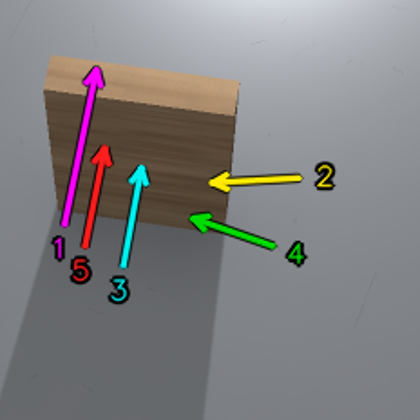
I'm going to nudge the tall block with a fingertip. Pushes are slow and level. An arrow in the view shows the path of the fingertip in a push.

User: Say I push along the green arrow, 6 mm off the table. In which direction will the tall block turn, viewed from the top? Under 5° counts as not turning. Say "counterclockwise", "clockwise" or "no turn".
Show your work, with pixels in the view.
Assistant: The push goes from [272, 246] to [193, 218].
In the view, it goes mostly left.
The center of mass is at [142, 150]. Projected to the push's height, it's at [143, 200].
The push's line passes through the center of mass.
Pushing left, through the center of mass, slides it with almost no turn.
Answer: no turn
